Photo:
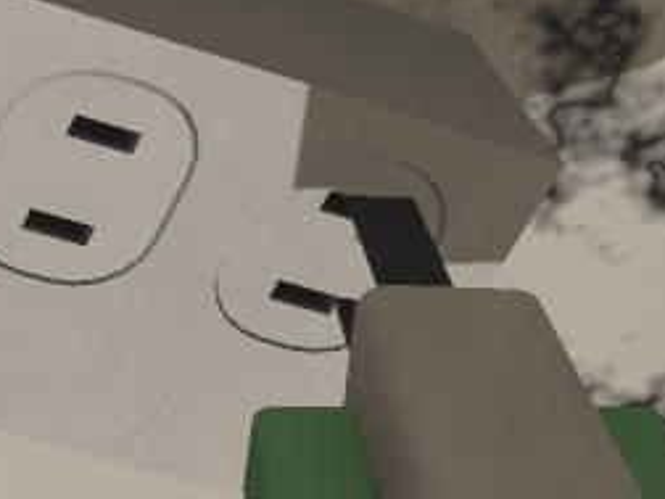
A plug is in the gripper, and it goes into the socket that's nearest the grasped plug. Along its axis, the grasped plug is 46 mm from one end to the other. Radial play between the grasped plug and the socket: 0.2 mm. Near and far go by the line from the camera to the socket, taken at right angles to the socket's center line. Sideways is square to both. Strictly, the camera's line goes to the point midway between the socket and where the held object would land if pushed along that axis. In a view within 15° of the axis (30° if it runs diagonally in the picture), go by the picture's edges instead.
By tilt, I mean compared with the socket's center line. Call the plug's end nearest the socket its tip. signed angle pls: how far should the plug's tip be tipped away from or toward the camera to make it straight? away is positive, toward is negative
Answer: -2.8°

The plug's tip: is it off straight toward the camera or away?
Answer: Away, by 2.8°.

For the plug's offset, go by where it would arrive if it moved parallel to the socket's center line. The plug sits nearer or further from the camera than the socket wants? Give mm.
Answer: Nearer, 6 mm.

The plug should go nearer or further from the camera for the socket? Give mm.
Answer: Further, 6 mm.

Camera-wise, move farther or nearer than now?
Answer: Farther

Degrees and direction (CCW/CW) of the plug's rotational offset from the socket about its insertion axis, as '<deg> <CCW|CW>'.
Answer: 20.8 CCW

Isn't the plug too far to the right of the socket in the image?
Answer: Yes

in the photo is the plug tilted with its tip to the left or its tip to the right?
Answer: right

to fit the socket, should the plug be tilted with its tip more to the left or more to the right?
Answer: left
